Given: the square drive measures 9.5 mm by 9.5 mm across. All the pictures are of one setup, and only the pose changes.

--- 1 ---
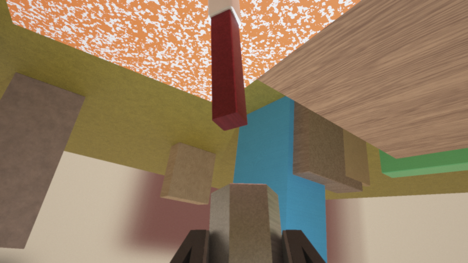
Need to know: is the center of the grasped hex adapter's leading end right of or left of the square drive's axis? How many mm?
3.4 mm right

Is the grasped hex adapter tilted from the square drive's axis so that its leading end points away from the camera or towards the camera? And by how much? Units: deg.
4° away

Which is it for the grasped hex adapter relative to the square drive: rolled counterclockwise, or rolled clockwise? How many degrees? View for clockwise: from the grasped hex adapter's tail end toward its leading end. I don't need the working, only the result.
1° counterclockwise

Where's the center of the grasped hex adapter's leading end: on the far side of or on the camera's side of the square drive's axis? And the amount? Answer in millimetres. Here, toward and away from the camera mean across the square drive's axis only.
7.8 mm to the far side

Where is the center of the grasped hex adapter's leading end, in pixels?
(244, 193)

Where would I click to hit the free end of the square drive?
(230, 122)

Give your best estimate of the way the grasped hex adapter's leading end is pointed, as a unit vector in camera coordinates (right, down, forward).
[0.00, -0.85, 0.52]

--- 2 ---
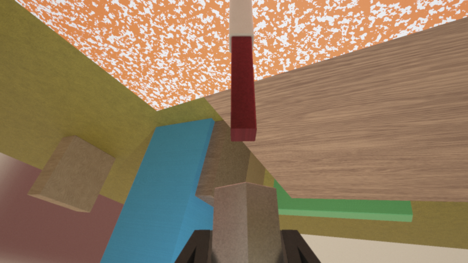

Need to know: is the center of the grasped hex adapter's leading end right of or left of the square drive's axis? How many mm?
0.0 mm

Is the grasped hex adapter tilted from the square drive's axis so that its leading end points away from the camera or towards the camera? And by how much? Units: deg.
0°

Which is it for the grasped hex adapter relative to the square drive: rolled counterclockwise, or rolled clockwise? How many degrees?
0°

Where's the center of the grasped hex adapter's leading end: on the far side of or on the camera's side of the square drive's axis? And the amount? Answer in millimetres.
0.0 mm

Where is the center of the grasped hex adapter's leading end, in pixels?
(244, 193)

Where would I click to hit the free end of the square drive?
(243, 135)

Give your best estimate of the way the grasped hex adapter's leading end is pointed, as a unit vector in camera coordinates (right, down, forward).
[0.00, -0.85, 0.52]

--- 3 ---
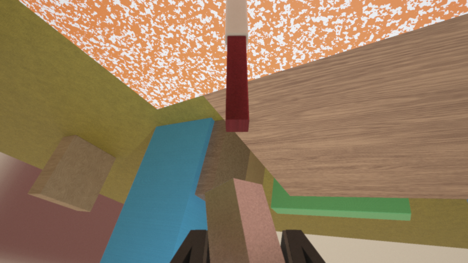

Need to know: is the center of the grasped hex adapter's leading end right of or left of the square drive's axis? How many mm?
1.3 mm left

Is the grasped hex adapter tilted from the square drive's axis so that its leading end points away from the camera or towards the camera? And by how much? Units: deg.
18° away

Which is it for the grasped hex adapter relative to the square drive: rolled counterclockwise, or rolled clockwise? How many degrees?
0°

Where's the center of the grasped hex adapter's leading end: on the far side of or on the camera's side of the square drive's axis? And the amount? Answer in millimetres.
1.0 mm to the camera's side

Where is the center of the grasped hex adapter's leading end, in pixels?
(233, 197)

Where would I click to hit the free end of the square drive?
(237, 126)

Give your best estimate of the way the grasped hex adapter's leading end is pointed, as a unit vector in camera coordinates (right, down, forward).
[-0.15, -0.65, 0.75]

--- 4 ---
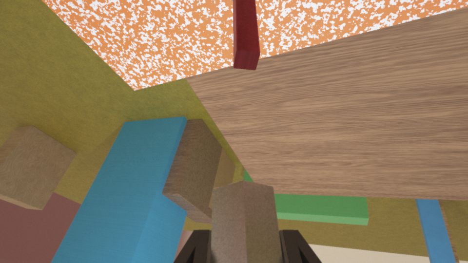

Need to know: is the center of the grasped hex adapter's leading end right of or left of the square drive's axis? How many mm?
3.1 mm left

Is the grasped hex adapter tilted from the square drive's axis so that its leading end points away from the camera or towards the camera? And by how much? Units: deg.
4° away

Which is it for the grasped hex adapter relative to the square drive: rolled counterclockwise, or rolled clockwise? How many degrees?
9° counterclockwise

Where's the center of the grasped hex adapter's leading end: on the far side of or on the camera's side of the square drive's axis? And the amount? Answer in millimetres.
12.3 mm to the far side

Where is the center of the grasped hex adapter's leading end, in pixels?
(242, 193)

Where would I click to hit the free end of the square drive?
(246, 60)

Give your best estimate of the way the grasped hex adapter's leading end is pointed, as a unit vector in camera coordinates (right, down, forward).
[-0.03, -0.80, 0.59]

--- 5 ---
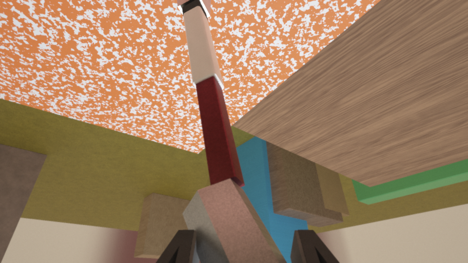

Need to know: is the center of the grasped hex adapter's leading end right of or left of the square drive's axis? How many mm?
5.7 mm left

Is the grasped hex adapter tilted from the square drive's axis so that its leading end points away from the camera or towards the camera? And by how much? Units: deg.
7° away

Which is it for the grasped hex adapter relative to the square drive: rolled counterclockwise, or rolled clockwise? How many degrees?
1° counterclockwise

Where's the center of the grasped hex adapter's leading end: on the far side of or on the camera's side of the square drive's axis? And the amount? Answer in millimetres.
0.4 mm to the far side

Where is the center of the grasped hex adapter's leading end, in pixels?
(213, 200)

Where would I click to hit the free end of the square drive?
(228, 185)

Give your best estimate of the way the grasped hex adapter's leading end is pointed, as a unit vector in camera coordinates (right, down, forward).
[-0.44, -0.63, 0.64]

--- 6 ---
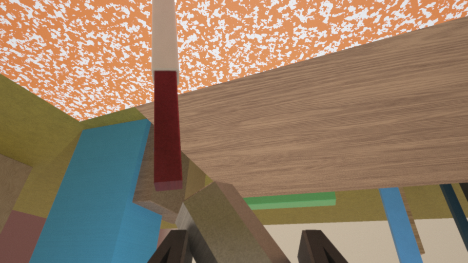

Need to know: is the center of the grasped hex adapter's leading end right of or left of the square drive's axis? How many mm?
11.5 mm right

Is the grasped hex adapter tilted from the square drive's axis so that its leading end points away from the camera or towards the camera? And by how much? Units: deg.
13° away

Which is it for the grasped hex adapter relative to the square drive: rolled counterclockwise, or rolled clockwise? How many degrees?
17° clockwise

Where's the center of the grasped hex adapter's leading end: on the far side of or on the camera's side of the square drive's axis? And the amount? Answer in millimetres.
5.0 mm to the camera's side

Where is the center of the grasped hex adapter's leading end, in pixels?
(204, 202)

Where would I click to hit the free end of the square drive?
(168, 186)

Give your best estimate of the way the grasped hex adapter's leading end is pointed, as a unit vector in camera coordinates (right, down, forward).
[-0.56, -0.64, 0.53]

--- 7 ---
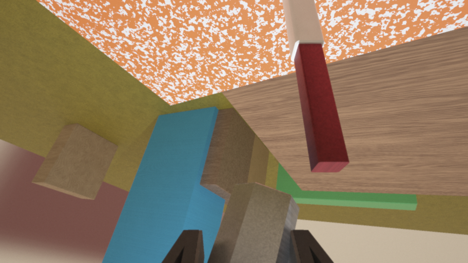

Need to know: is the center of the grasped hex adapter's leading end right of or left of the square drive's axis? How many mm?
20.5 mm left

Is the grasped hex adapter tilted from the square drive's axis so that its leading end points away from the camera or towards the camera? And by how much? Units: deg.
5° away

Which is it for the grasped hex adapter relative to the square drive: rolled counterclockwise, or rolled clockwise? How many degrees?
25° counterclockwise

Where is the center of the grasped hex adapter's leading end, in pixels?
(266, 195)

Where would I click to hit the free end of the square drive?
(329, 167)

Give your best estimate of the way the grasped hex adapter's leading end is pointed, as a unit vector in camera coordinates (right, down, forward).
[0.33, -0.83, 0.45]

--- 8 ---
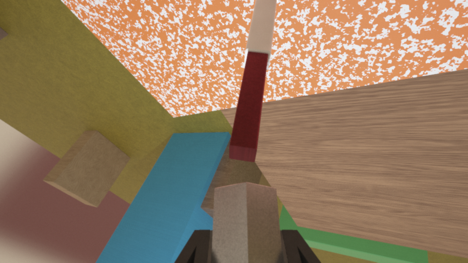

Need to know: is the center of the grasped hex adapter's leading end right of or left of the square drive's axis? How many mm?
2.7 mm right

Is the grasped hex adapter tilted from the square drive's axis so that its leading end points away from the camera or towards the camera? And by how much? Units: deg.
3° towards

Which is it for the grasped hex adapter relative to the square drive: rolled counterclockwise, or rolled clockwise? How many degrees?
1° counterclockwise

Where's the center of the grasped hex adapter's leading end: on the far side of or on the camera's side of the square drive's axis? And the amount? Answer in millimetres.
2.5 mm to the far side

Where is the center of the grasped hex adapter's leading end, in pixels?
(244, 193)

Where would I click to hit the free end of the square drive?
(242, 154)

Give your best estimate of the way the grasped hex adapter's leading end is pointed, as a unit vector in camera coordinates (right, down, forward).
[0.00, -0.85, 0.52]
